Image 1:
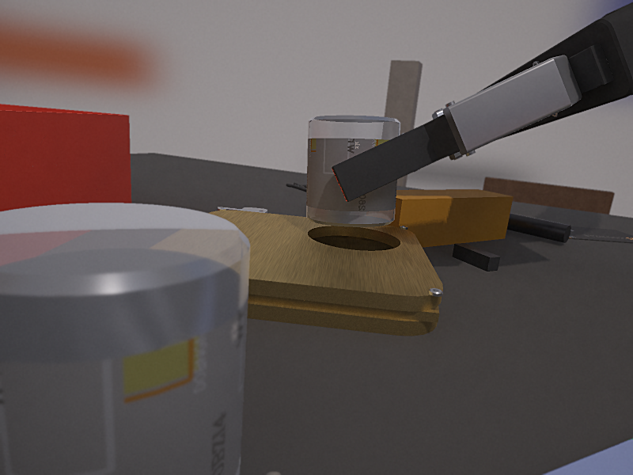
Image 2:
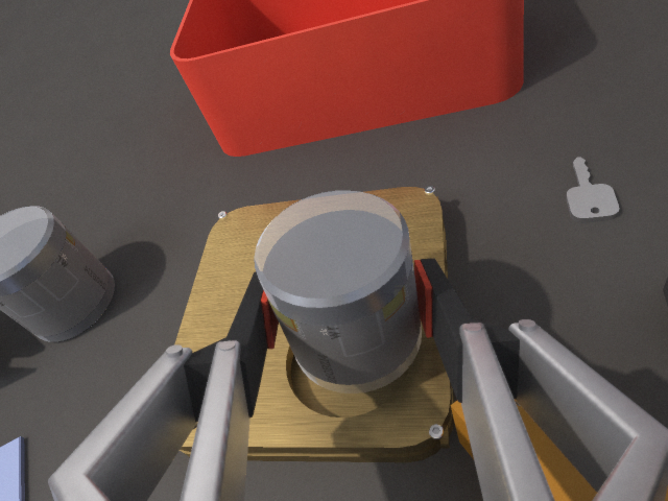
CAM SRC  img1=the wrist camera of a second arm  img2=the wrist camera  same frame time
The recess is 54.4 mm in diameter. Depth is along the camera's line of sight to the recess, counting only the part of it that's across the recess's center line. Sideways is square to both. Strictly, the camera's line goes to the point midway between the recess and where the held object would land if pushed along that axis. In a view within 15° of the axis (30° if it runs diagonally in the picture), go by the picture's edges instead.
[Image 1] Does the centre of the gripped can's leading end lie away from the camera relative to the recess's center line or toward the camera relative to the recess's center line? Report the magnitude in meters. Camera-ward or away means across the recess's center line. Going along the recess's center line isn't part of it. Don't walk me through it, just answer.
away, 0.0060 m

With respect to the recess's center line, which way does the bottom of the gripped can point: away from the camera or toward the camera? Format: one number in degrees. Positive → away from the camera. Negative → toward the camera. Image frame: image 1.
-4

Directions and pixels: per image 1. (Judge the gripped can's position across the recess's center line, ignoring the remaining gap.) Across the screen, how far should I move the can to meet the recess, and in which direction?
3.3 mm to the right

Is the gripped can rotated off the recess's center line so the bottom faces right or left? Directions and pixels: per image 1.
right

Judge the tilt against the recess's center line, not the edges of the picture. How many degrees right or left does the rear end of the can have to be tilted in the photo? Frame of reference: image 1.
4° right.
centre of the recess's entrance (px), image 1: (353, 237)
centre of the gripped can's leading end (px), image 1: (349, 220)
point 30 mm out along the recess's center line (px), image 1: (359, 186)
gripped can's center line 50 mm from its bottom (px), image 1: (353, 134)
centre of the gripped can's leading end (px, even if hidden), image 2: (357, 337)
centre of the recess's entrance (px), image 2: (347, 354)
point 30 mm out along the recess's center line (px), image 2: (328, 316)
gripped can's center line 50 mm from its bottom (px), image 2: (333, 256)
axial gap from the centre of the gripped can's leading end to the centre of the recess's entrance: 0.0084 m
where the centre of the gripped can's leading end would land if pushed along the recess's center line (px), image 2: (361, 346)
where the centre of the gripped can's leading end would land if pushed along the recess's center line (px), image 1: (348, 233)

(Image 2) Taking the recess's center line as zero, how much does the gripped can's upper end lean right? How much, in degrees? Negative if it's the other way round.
+5

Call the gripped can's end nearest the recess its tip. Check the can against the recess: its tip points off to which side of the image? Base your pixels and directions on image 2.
Left
